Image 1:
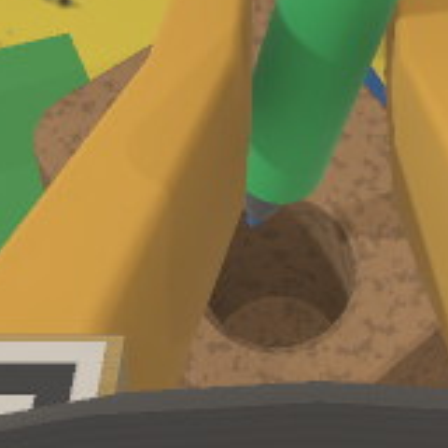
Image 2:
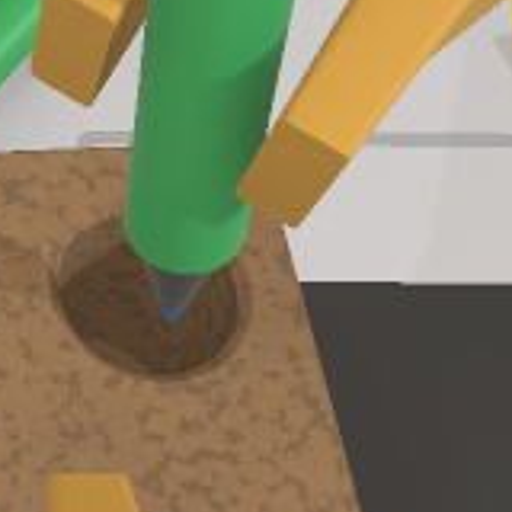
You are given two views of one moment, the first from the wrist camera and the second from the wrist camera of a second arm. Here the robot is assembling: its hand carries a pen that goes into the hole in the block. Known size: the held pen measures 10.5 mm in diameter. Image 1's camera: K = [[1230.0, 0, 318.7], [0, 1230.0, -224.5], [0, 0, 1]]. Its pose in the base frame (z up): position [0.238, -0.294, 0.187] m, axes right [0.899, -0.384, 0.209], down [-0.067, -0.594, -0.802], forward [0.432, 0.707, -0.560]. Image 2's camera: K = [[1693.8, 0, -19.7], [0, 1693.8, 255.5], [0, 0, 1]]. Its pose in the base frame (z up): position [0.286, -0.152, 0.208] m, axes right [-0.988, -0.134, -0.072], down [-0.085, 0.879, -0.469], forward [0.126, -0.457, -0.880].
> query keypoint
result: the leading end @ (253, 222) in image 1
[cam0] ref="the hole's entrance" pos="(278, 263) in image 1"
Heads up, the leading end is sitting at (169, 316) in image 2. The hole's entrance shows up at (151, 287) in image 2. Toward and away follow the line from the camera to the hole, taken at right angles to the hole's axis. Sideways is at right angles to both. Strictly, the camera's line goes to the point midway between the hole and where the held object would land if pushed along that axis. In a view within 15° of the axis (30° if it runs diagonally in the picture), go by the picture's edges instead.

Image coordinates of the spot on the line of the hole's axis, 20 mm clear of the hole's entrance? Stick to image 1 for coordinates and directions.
(280, 174)

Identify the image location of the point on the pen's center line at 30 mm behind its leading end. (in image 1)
(306, 78)

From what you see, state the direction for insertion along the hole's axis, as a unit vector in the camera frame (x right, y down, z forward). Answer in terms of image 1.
[-0.03, 0.73, 0.68]

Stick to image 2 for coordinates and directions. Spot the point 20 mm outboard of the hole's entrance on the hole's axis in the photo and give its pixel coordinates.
(207, 175)

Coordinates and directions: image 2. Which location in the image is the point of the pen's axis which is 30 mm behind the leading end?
(203, 108)

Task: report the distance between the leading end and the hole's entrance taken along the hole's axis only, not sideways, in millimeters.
2.7 mm

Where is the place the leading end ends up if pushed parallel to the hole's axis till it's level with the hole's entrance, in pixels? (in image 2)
(162, 329)

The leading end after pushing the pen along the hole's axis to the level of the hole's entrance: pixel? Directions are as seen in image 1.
(253, 233)

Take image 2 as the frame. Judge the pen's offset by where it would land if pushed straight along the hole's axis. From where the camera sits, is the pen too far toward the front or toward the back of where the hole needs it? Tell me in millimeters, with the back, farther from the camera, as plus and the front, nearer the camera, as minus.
-3.7 mm

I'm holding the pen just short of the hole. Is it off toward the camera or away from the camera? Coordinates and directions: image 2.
It's off toward the camera.

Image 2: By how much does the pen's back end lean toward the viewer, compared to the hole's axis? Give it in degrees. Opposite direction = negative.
0

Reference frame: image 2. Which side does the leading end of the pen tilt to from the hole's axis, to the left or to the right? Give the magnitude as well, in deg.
Right, 10°

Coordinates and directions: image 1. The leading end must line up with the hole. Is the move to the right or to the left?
Right

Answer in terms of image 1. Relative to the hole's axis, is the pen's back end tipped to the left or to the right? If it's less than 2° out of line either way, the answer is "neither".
Right

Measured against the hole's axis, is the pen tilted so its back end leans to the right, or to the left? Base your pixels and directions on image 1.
Right
